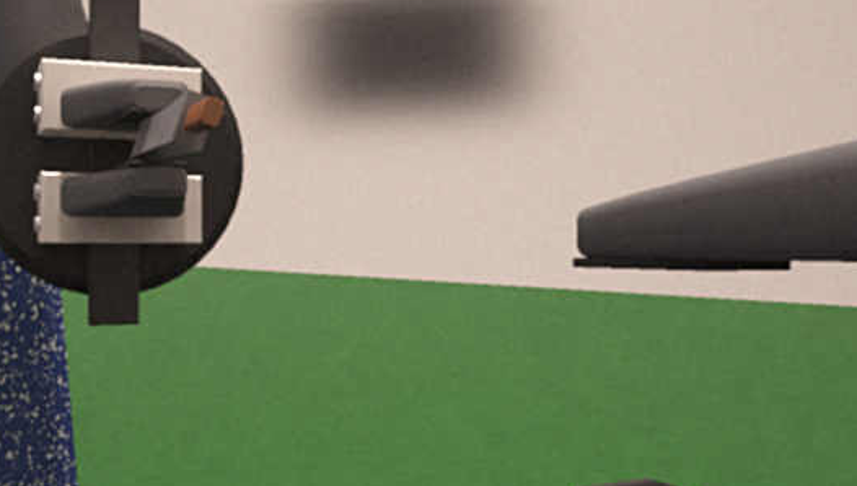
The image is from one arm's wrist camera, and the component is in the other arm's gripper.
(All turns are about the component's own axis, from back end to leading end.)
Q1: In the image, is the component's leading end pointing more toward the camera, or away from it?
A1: Toward

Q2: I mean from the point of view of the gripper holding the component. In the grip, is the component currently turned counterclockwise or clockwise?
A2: Counterclockwise

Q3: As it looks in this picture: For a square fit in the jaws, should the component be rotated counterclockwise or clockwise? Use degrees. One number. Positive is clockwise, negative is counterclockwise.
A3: -18

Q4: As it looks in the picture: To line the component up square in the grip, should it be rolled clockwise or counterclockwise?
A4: Counterclockwise

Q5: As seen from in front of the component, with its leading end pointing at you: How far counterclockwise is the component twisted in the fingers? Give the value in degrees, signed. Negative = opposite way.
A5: -18
